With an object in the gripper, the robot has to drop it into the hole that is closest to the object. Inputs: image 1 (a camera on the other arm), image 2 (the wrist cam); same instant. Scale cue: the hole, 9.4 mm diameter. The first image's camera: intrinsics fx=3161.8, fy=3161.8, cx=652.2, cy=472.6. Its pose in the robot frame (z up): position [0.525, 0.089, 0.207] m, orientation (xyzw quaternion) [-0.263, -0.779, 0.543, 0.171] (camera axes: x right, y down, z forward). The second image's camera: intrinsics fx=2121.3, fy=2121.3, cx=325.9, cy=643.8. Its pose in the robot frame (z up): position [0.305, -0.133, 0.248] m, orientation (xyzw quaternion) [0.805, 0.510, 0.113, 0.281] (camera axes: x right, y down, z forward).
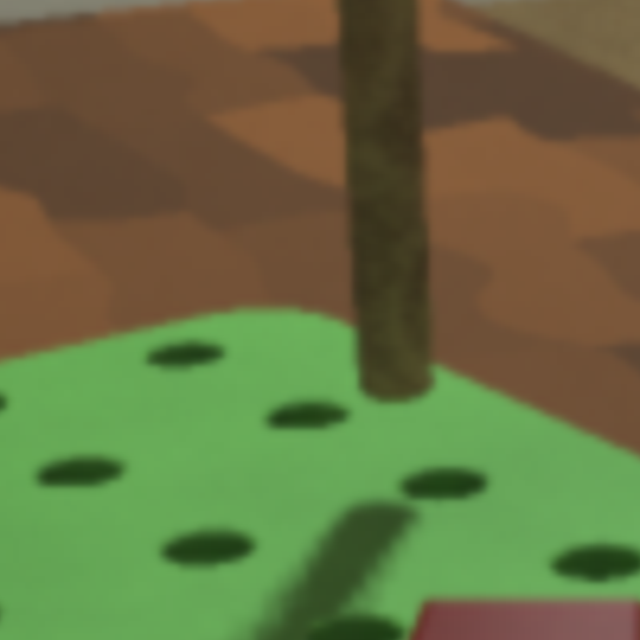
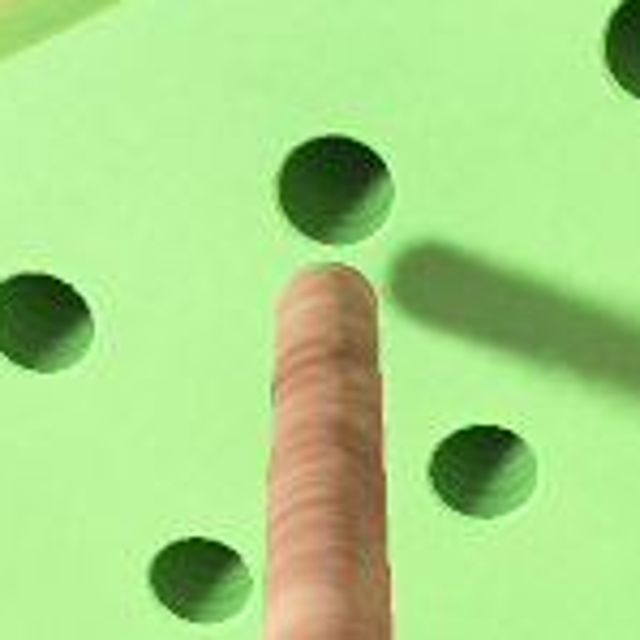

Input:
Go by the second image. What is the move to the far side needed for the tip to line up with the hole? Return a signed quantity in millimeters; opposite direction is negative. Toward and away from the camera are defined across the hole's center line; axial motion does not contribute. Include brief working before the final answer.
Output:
The second image: tip at (326, 305), hole at (335, 193)
The first image: tip at (396, 388), hole at (442, 483)
Let g be the gap along the axis, d the offset away from the second image's camera, and s the offset to the right in the second image
s ≈ 1.4 mm
In the second image it looks 8.3 mm out along the axis: 0.4 g + 0.92 d - 0.01 s = 8.3
In the first image it looks 10.1 mm out along the axis: 0.94 g + 0.05 d - 0.35 s = 10.1
Solving: g = 11.0 mm, d = 4.2 mm
=> -4.2
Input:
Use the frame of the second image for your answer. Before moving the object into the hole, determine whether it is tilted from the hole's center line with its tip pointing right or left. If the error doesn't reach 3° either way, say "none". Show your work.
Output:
Tip at (326, 305)
30 mm back along its center line: (326, 509)
If it were straight, that would be at (278, 506)
The difference has a component of 47.5 px right
At about 15.27 px/mm, that's 47.5 / 15.27 = 3.1 mm
Its tail end leans asin(3.1 / 30) = 6° that way, so its tip points left
=> Left
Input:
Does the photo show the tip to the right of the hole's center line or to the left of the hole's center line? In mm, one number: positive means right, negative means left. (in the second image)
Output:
1.4
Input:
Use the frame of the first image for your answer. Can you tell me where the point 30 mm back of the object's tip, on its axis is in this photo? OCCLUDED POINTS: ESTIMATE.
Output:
(383, 117)
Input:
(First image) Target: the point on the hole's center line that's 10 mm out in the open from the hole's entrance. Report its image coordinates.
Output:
(438, 394)
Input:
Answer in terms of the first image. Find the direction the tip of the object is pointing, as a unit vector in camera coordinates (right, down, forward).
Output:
[0.01, 0.89, 0.45]
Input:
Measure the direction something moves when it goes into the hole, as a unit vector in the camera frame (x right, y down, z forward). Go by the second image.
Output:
[0.11, -0.57, 0.82]
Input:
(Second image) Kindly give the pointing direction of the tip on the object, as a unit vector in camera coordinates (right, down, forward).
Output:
[0.00, -0.57, 0.82]
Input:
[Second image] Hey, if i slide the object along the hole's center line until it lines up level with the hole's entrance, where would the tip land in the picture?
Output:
(340, 245)
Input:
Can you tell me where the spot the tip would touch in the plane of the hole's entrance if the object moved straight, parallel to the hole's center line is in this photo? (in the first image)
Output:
(401, 488)
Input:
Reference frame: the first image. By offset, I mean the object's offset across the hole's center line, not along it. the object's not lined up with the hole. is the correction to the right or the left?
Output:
to the right
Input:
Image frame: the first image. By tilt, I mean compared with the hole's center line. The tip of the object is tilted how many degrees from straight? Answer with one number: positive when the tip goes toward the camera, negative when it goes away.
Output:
-6°
